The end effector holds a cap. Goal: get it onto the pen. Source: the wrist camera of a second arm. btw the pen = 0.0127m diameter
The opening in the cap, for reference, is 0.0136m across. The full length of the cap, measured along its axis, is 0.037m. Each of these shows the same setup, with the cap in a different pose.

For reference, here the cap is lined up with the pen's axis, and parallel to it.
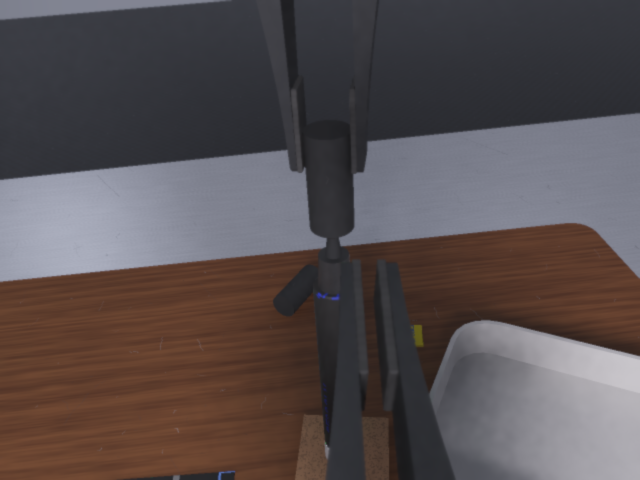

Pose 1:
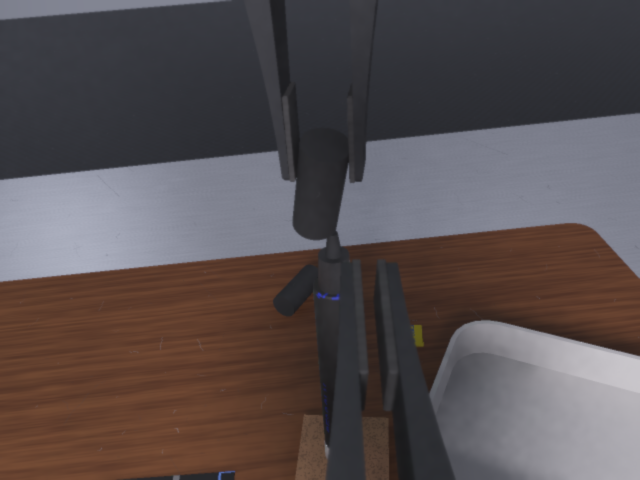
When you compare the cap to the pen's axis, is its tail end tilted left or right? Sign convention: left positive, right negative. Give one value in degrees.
-8
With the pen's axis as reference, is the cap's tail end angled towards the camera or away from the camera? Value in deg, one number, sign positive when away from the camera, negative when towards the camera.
-16
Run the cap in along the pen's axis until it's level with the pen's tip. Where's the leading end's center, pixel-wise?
x=315, y=233

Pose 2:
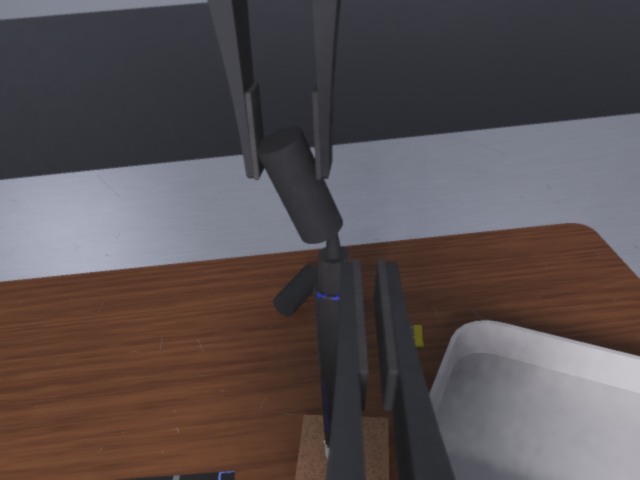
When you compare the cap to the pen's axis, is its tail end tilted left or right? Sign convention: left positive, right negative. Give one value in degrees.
19
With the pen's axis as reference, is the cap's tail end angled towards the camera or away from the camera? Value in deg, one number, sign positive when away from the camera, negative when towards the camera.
0
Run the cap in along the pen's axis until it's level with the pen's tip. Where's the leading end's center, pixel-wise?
x=322, y=239

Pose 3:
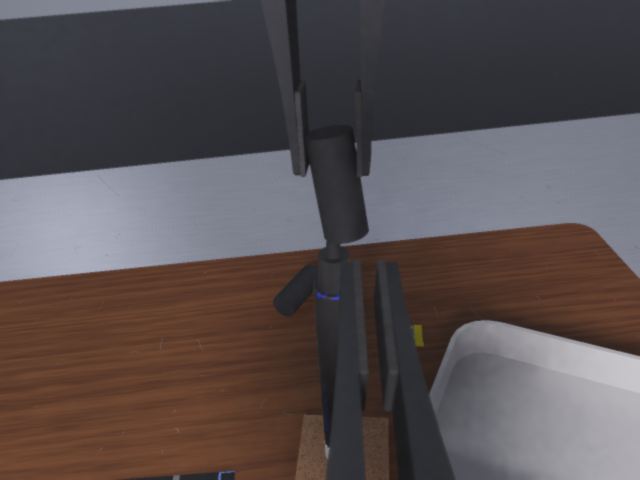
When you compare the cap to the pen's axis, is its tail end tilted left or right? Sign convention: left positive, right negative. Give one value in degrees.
7
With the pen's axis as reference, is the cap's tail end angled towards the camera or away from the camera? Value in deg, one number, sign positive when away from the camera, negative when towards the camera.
9
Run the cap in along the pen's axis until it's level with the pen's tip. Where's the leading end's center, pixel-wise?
x=346, y=238

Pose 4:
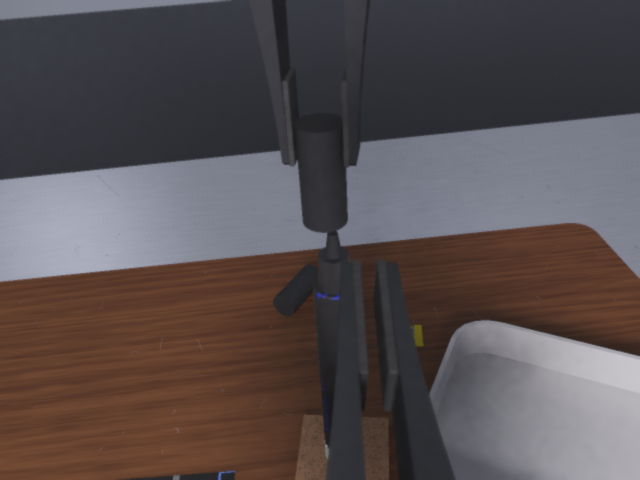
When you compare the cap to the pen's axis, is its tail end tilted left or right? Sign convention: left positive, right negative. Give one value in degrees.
0
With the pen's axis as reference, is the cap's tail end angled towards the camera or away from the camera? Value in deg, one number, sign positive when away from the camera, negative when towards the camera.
0
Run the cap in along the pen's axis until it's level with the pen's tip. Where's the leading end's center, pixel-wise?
x=326, y=233

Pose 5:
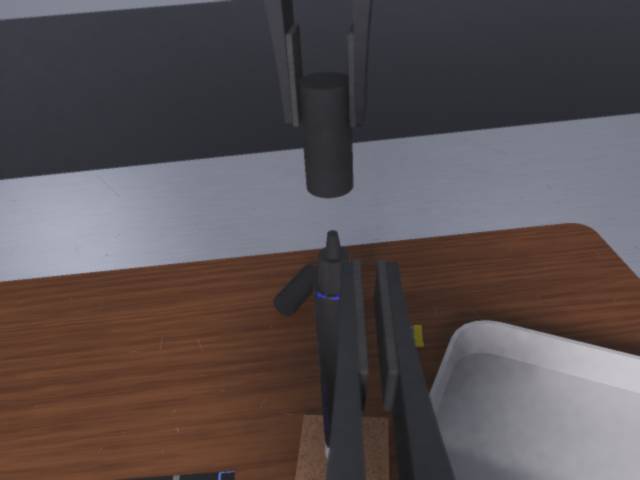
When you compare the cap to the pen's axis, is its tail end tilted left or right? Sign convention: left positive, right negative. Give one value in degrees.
0
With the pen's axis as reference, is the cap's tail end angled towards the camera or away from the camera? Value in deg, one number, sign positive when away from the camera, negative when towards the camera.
0
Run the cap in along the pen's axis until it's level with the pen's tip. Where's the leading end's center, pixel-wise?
x=332, y=233

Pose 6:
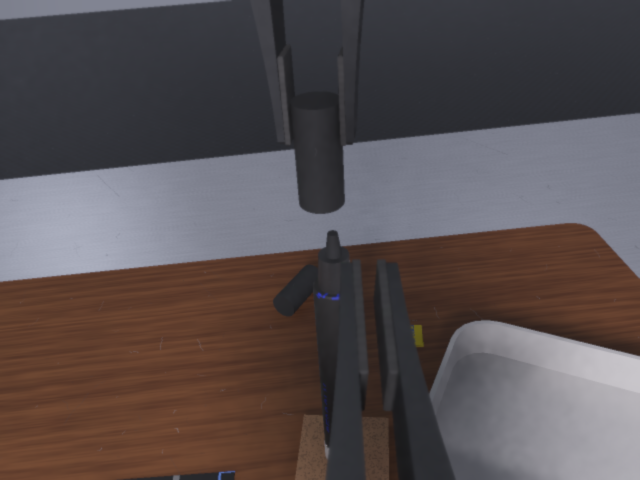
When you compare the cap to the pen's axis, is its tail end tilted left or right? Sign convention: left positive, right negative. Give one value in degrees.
0
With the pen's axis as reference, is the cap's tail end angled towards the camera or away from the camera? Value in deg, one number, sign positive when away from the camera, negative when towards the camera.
0
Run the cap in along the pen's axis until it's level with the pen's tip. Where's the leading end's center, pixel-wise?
x=323, y=232

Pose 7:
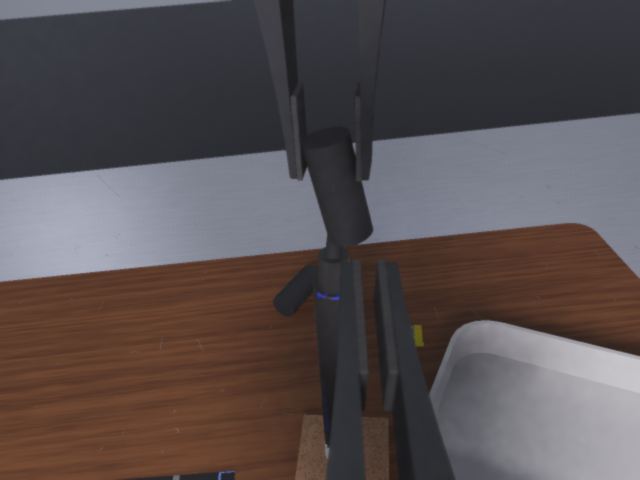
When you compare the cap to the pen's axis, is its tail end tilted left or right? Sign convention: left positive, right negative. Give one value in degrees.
12
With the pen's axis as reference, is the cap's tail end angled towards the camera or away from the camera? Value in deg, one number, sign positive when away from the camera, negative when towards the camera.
2
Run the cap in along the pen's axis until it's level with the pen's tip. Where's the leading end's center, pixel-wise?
x=351, y=240
